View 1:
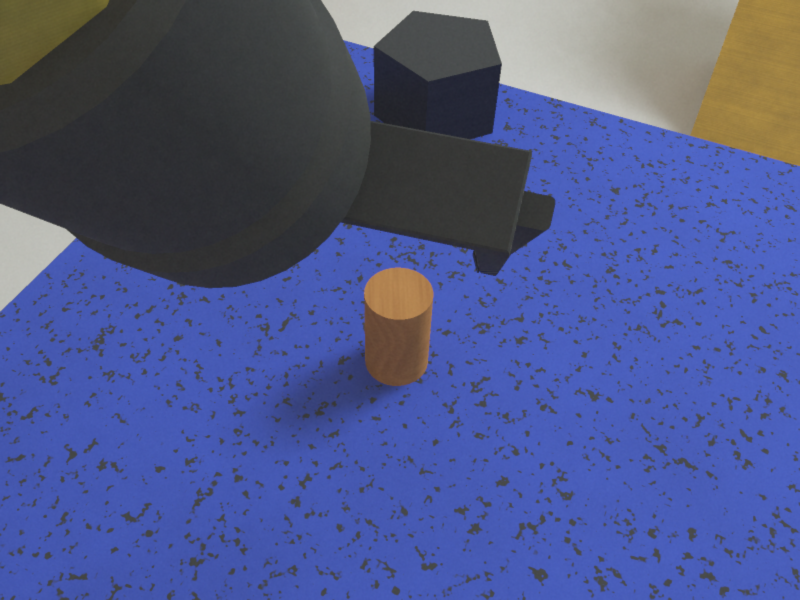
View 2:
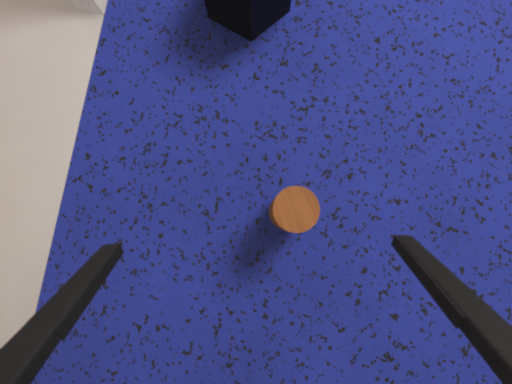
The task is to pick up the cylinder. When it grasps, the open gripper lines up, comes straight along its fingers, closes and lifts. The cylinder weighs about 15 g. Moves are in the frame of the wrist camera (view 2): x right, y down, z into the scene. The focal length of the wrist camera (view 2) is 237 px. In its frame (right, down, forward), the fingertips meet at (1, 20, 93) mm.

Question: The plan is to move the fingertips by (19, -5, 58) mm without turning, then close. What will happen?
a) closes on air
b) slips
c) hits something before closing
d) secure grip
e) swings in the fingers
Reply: d

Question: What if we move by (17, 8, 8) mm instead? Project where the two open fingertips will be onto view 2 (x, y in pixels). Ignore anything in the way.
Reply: (173, 262) and (421, 255)

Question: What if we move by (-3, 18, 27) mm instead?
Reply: (145, 271) and (355, 265)
